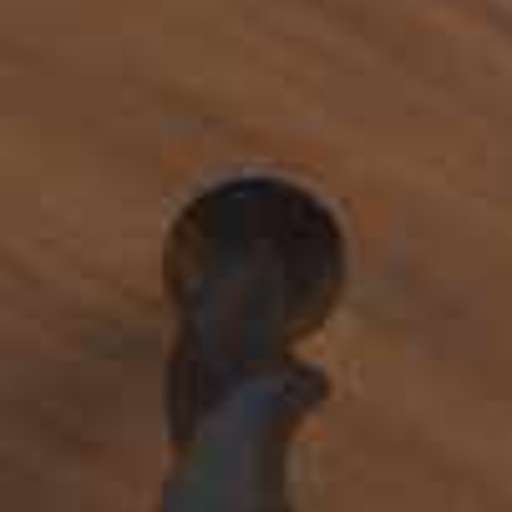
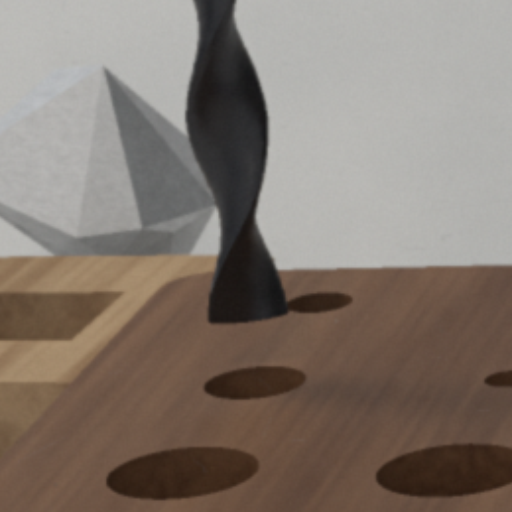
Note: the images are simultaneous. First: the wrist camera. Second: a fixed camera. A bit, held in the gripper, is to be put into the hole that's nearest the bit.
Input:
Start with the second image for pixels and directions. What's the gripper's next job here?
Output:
It's lined up and straight, so guide it straight in.
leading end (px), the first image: (250, 309)
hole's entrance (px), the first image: (254, 266)
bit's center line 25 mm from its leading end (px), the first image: (245, 492)
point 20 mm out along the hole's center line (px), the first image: (251, 394)
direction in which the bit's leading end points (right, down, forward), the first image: [0.01, -0.22, 0.98]
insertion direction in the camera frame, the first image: [0.01, -0.22, 0.98]
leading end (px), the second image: (248, 317)
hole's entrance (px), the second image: (254, 382)
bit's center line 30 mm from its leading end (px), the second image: (217, 35)
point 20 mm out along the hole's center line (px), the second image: (234, 198)
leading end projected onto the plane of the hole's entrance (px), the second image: (255, 383)
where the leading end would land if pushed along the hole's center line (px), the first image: (251, 266)
